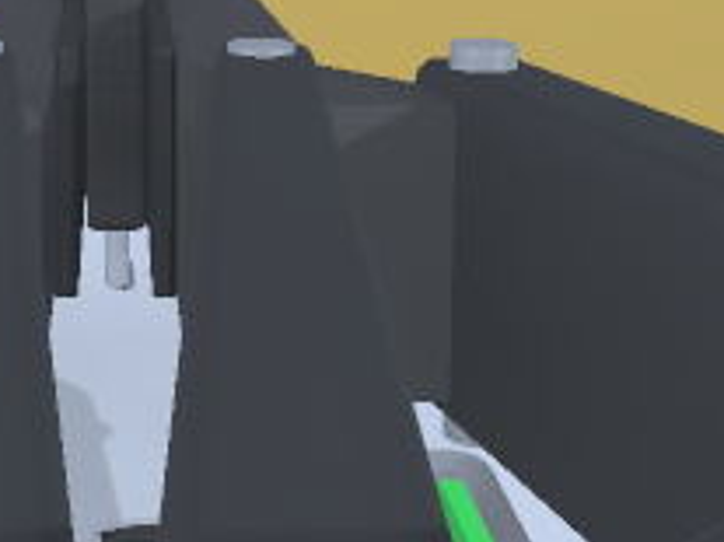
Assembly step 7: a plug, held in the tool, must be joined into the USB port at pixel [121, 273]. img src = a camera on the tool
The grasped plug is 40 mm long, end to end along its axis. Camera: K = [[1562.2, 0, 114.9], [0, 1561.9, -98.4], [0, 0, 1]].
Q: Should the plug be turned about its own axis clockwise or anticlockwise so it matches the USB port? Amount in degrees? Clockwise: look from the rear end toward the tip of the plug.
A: 2° anticlockwise
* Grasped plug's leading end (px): (117, 272)
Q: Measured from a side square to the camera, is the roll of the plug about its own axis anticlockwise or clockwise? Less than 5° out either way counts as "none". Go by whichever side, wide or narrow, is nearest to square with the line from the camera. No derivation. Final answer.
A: none
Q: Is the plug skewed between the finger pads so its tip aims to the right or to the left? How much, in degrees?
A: 1° right
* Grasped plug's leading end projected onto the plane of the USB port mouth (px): (114, 318)
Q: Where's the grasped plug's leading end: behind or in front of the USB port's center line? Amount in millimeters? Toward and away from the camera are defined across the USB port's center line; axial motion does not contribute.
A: 12 mm in front
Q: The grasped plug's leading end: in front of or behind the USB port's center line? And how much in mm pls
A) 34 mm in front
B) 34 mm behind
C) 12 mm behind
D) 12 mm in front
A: D
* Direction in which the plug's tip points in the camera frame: [0.01, 0.99, 0.15]
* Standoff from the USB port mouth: 5 mm
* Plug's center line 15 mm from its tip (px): (115, 129)
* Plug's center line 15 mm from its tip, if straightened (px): (126, 129)
